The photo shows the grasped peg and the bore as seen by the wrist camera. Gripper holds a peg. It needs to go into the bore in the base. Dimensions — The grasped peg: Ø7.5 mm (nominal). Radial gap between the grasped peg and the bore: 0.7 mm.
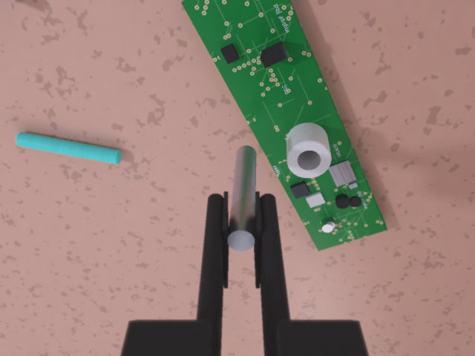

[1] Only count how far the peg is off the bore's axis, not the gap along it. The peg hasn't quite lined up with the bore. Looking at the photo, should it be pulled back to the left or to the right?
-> It should be pulled back to the right.
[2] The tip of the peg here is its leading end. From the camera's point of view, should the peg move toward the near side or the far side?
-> Toward the far side.
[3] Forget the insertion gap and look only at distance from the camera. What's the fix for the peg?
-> Move it away from the camera.
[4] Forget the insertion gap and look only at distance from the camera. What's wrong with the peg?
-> Too close to the camera.
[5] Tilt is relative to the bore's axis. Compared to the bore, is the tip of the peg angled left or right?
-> Left.
